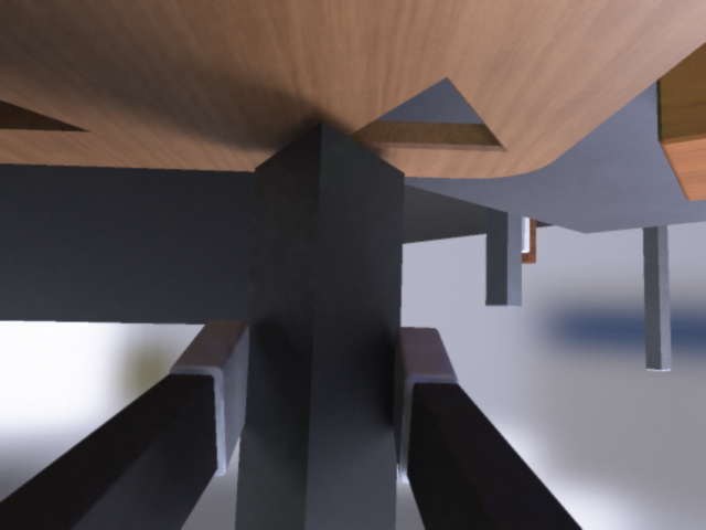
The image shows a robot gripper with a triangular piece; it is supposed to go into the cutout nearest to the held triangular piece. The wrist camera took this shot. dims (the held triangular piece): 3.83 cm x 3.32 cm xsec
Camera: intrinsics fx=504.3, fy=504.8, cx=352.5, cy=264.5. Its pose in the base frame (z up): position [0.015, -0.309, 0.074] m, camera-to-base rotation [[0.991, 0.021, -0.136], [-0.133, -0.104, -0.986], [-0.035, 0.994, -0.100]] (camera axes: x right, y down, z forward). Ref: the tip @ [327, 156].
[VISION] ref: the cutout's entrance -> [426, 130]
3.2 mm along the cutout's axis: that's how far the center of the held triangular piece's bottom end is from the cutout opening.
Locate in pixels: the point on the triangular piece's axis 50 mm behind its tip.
[318, 374]

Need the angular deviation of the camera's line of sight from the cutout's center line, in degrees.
69°

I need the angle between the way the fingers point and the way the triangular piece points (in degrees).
69°

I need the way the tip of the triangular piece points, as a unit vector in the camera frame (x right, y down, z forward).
[0.04, -0.99, 0.10]

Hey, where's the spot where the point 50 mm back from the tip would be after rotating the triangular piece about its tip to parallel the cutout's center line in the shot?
[318, 374]

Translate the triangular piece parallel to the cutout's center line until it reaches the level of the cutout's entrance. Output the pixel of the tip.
[328, 143]

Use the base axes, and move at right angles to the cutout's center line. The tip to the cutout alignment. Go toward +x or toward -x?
+x

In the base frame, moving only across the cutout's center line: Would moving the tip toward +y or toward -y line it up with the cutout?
+y

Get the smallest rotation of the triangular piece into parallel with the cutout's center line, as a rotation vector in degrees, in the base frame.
[0, 0, 0]

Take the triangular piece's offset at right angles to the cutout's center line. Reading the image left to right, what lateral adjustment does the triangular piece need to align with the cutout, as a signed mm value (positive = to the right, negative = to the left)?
+21.9 mm

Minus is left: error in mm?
-21.9 mm

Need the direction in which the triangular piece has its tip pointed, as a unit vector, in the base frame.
[0.00, 0.00, -1.00]

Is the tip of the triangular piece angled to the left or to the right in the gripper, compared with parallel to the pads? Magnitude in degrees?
0°

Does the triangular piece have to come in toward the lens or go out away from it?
in

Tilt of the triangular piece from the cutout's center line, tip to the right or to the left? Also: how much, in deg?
0°

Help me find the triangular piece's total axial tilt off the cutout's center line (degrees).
0°
